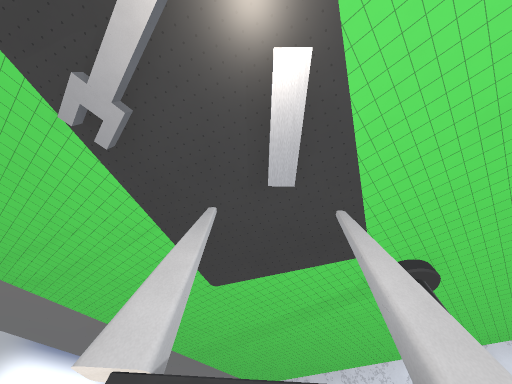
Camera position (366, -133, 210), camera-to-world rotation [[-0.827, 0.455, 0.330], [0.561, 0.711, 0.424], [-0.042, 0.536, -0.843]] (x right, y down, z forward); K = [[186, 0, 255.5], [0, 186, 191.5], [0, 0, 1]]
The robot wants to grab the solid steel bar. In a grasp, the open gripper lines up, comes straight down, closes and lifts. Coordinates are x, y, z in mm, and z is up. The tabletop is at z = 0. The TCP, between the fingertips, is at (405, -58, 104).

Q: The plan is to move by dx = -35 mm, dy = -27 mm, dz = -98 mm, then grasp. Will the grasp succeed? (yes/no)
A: yes

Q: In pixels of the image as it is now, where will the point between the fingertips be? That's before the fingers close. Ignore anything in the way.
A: (286, 121)

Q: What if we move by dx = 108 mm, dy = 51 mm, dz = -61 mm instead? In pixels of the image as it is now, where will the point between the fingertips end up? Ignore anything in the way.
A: (222, 242)

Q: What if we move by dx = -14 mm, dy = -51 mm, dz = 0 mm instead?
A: (251, 143)

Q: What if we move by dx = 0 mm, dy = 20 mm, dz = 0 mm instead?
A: (289, 228)

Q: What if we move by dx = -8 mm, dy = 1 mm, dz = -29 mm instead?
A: (282, 185)

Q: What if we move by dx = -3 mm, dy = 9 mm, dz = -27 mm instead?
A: (282, 197)

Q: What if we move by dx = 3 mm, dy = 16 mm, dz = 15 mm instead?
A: (285, 242)

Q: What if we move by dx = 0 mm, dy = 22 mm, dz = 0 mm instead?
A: (290, 230)

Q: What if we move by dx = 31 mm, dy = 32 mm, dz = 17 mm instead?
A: (263, 269)
